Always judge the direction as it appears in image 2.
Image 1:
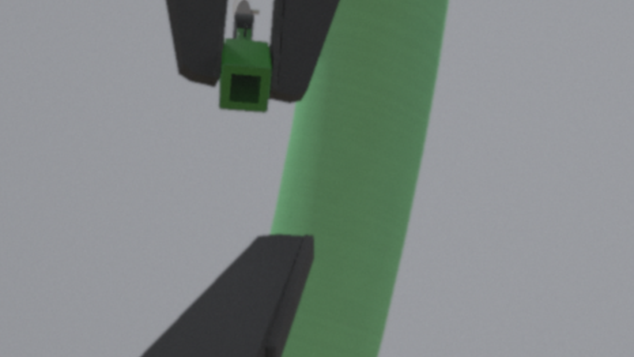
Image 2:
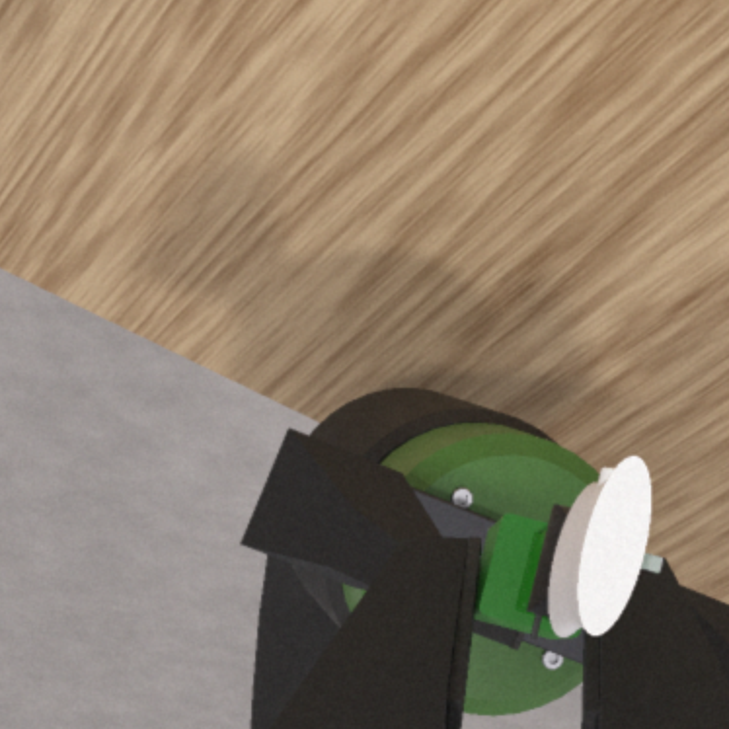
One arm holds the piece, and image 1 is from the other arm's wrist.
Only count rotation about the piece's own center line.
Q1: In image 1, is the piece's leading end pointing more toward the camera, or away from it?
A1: Toward
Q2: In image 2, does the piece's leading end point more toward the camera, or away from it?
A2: Away
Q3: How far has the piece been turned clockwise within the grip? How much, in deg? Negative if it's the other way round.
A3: 10
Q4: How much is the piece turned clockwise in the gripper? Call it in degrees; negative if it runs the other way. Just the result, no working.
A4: 10
